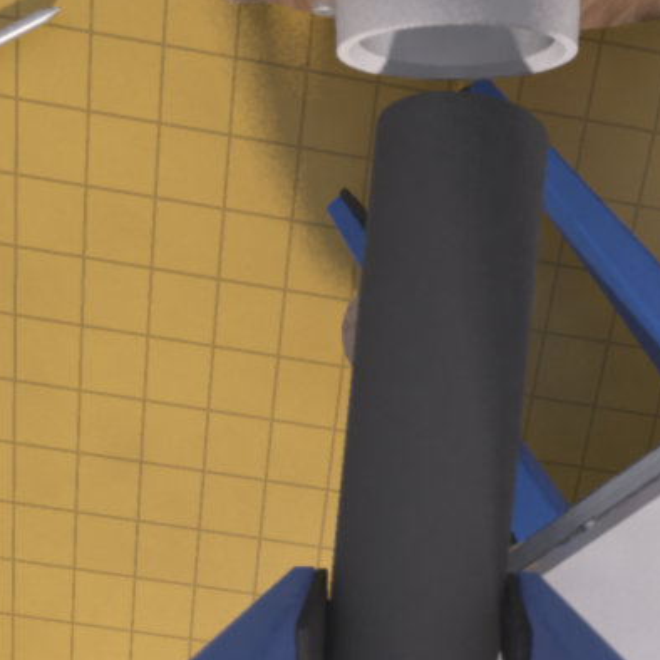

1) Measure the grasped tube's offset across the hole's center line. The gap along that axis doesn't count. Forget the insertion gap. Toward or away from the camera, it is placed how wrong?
Too far away from the camera

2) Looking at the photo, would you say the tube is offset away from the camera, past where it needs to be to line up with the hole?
Yes

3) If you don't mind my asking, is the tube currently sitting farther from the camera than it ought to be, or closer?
farther

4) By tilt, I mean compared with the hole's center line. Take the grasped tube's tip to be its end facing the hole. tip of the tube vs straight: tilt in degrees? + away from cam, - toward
+18°

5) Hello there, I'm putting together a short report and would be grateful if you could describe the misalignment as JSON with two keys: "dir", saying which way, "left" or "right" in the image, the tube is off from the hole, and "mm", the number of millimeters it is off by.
{"dir": "right", "mm": 1.1}

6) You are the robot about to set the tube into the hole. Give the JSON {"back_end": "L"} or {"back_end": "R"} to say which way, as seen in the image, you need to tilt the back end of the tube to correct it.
{"back_end": "R"}

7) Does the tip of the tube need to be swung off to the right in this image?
No.
